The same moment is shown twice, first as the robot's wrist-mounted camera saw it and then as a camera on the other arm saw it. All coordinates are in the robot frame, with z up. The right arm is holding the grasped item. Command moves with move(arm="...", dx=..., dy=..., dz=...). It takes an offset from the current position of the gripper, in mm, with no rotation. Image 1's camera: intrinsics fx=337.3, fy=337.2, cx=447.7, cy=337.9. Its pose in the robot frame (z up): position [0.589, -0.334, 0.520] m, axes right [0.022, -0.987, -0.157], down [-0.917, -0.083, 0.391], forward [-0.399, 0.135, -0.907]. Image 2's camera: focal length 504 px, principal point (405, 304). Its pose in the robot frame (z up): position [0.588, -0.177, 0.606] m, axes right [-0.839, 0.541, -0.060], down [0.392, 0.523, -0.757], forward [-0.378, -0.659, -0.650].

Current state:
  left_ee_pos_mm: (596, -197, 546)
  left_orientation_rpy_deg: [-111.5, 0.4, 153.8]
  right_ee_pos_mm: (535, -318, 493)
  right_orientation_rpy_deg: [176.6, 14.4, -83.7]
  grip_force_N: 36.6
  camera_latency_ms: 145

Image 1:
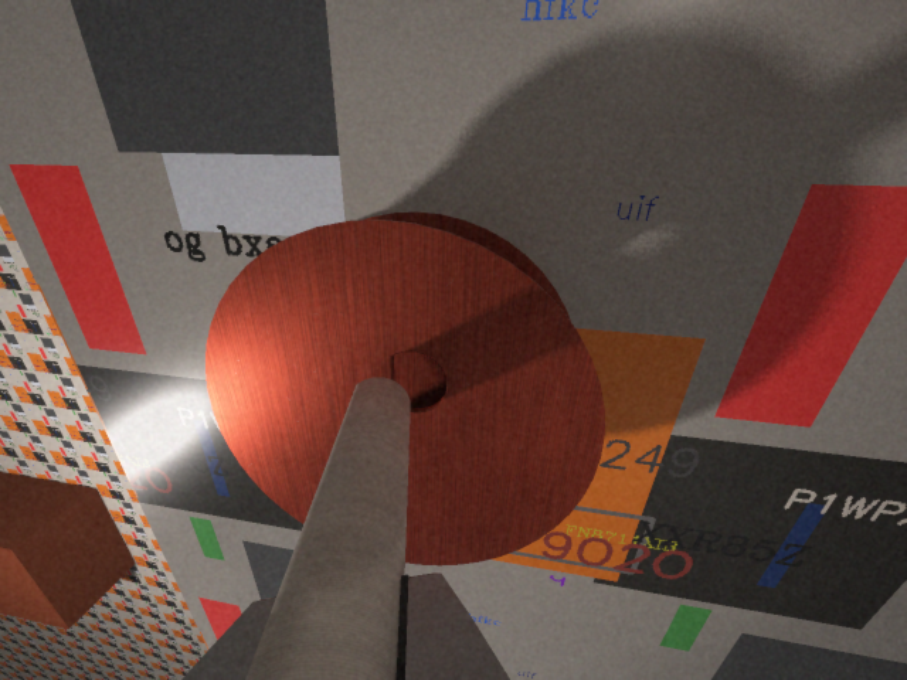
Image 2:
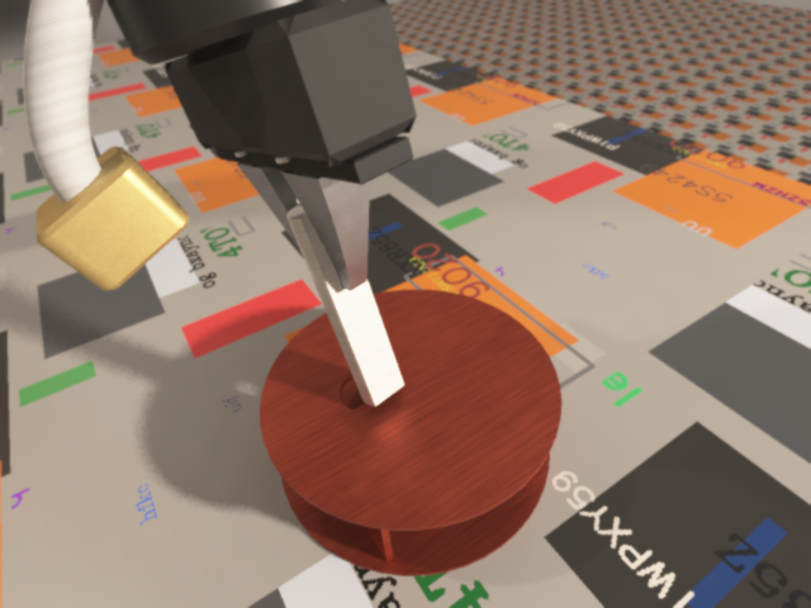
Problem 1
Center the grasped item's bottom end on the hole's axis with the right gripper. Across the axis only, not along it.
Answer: move(arm="right", dx=6, dy=-9, dz=0)
